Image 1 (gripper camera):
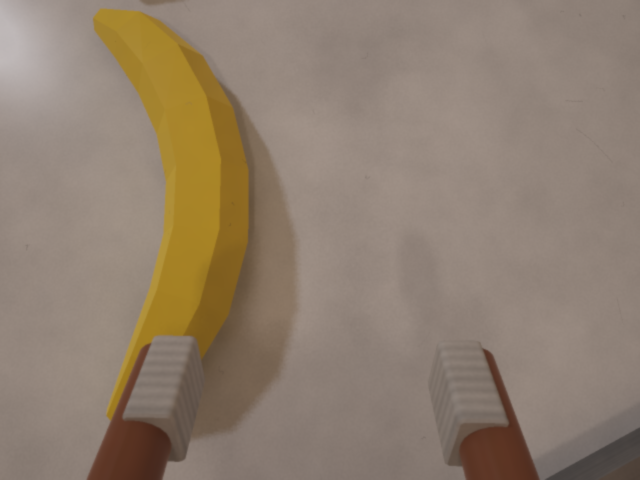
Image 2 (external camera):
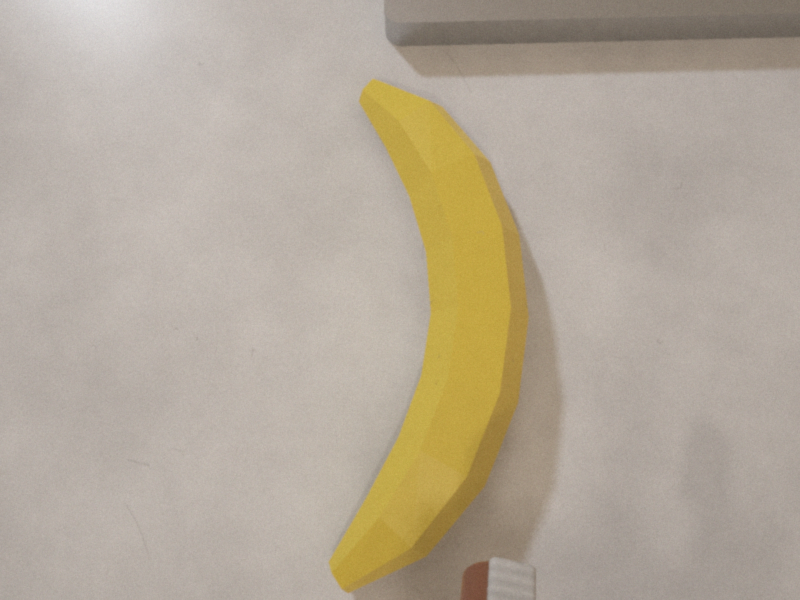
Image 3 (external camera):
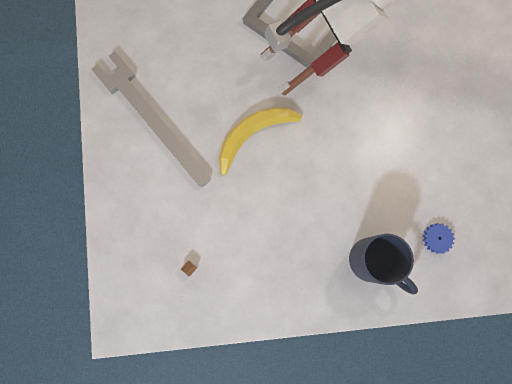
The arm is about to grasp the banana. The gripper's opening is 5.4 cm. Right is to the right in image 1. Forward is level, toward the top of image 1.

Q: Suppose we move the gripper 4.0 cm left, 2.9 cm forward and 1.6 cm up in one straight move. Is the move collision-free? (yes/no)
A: yes

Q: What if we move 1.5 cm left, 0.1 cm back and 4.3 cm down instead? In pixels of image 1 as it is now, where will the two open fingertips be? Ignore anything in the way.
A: [187, 362] and [353, 364]

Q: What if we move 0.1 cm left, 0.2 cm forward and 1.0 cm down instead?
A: [208, 348] and [418, 352]
